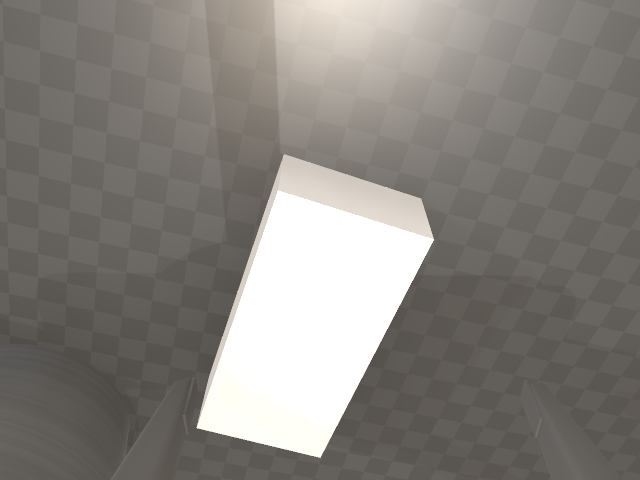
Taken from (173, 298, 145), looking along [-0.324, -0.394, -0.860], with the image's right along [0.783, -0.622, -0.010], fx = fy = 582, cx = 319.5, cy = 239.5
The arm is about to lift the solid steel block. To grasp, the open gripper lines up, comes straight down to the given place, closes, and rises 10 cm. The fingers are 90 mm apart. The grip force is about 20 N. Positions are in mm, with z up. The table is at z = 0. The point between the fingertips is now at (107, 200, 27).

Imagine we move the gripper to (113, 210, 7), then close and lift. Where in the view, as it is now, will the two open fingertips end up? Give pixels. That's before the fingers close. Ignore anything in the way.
(201, 308) and (504, 311)

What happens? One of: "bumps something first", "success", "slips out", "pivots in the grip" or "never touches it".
success

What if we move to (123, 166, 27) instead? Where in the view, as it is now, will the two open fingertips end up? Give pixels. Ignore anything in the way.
(320, 429) and (628, 432)

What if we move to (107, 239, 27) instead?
(90, 298) and (448, 301)

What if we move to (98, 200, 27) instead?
(175, 402) and (492, 405)
